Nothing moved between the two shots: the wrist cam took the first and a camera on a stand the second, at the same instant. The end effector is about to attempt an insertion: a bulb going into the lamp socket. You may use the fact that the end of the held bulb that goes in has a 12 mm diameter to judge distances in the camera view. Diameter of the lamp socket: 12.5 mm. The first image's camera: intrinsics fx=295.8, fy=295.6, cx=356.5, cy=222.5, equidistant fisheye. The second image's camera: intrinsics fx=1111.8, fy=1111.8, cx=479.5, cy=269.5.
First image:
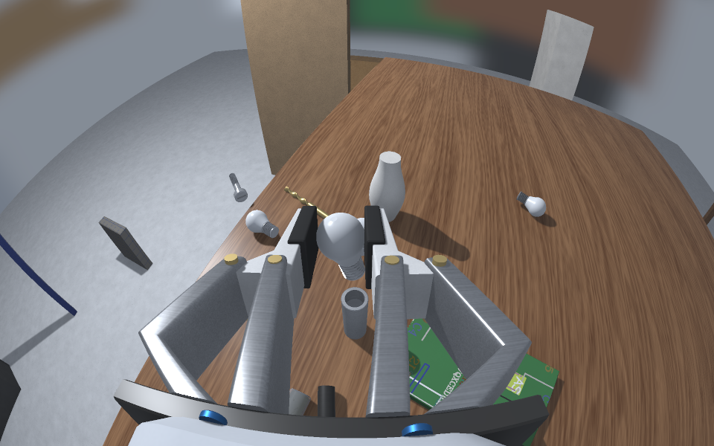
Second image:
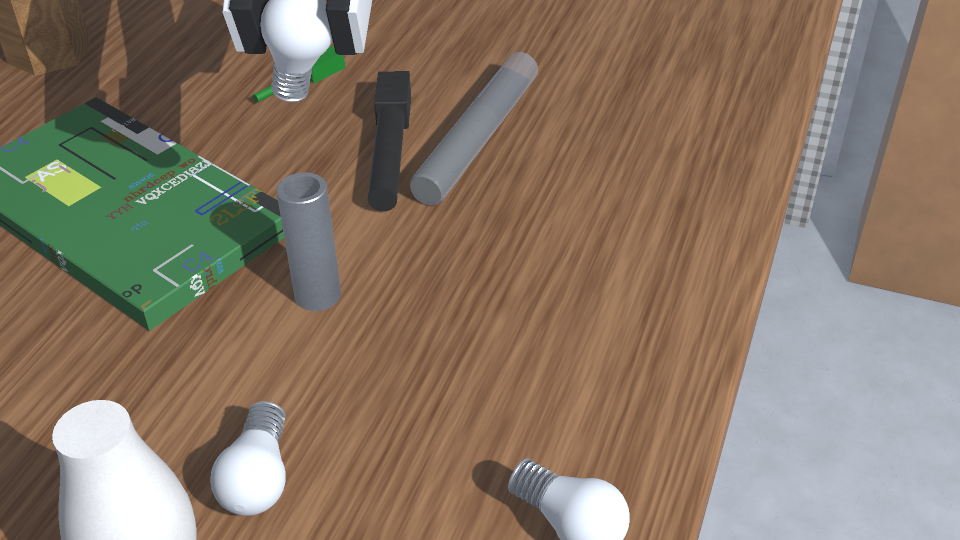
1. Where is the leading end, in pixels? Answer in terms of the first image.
[354, 272]
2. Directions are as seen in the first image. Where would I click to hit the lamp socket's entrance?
[354, 298]
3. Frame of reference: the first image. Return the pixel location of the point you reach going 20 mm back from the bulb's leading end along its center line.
[343, 245]
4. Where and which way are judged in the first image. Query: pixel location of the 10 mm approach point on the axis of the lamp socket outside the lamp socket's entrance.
[354, 290]
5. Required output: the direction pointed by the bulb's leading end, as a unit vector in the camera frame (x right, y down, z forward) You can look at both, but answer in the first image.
[0.24, 0.73, 0.64]
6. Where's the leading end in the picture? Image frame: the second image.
[289, 90]
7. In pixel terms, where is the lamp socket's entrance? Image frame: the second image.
[301, 187]
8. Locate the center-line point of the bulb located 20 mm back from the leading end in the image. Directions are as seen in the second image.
[296, 40]
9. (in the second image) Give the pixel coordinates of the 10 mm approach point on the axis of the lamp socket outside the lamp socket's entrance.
[297, 163]
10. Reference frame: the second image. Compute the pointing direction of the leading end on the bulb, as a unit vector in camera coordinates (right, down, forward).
[-0.22, 0.65, 0.73]
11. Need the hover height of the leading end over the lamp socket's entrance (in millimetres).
36
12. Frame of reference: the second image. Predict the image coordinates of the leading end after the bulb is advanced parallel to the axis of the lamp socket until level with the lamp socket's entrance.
[303, 180]
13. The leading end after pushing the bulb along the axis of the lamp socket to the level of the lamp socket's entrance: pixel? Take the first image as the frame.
[354, 304]
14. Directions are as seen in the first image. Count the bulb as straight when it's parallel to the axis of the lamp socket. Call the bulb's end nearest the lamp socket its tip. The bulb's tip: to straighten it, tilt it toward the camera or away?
Away, by 6.0°.
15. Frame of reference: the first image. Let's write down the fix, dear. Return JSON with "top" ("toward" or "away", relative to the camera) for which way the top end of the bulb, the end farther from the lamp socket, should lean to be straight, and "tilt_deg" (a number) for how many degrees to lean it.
{"top": "toward", "tilt_deg": 6.0}
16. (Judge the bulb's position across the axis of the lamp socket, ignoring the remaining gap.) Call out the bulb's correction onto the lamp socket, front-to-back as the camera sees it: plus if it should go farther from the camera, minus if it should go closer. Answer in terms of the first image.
+4 mm
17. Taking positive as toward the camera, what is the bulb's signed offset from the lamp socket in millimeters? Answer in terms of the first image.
+4 mm
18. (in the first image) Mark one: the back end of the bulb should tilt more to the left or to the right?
right
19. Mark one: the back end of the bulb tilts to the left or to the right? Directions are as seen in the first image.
left
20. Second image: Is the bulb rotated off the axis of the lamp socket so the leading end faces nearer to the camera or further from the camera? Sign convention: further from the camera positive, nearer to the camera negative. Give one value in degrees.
8.9
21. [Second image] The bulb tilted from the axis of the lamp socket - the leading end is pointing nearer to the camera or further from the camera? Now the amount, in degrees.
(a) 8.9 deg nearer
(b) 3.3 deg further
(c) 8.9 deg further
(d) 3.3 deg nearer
c
